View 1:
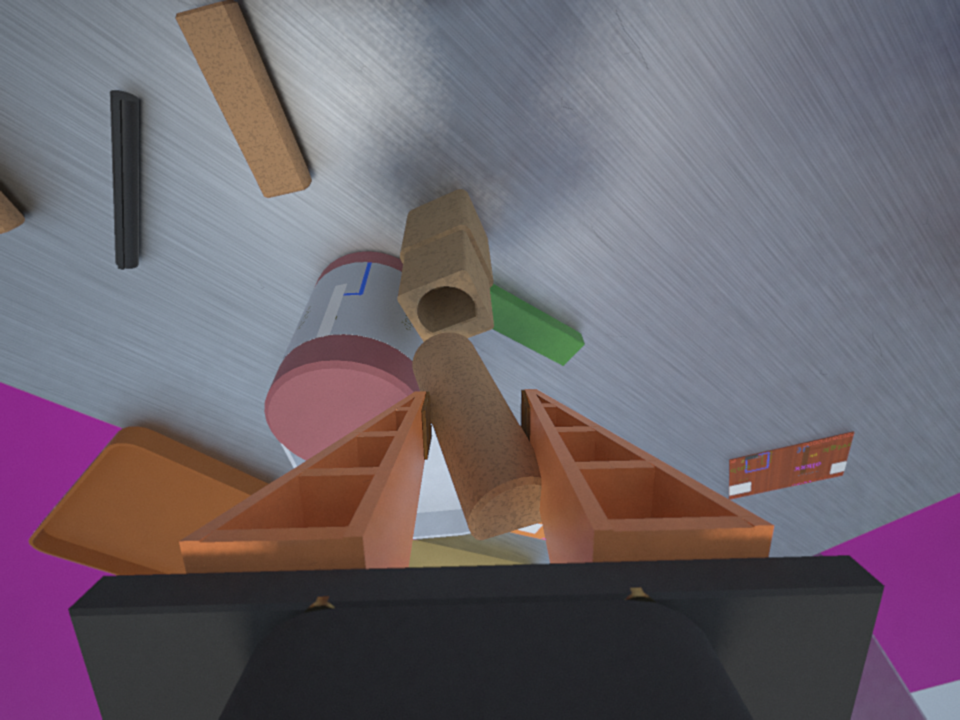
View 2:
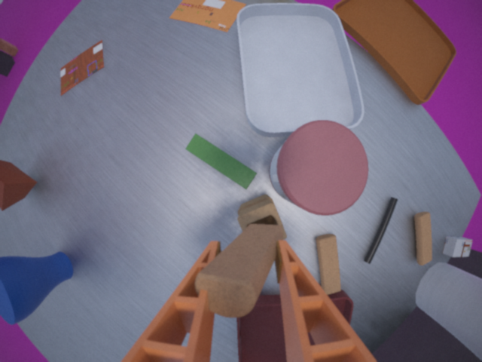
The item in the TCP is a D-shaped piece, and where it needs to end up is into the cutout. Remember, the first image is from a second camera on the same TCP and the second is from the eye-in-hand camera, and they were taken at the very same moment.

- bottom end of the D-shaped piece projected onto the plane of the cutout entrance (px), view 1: [444, 316]
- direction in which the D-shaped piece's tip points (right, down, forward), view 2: [0.31, -0.09, 0.95]
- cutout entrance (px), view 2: [262, 228]
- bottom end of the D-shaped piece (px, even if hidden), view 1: [443, 359]
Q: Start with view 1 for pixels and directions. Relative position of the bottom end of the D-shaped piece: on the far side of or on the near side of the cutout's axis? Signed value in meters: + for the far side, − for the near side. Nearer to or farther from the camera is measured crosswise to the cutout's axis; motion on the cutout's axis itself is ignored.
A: 0.0017
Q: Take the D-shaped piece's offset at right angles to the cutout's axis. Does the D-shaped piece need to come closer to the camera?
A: Yes.
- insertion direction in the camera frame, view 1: [-0.04, -0.63, 0.77]
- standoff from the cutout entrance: 0.0245 m
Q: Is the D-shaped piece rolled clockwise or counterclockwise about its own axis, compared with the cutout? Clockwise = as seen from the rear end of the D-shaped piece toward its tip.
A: clockwise
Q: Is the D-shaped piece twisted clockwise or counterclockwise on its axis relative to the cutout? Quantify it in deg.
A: clockwise, 22°
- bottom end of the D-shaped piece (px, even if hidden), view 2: [265, 234]
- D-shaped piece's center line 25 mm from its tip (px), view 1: [465, 406]
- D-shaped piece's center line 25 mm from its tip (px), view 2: [254, 250]
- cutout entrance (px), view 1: [446, 313]
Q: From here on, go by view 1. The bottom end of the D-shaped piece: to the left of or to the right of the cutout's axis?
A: left
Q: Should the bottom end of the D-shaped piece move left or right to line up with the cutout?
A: right
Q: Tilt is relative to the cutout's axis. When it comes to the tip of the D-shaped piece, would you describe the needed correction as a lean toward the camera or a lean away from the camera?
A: Toward
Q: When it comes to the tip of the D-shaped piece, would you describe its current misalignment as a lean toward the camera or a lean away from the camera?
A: Away
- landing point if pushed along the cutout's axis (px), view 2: [263, 225]
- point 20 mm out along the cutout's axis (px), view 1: [446, 346]
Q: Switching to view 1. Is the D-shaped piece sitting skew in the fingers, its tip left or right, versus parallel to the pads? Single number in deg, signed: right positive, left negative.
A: -17
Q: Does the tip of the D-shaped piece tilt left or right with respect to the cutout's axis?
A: left
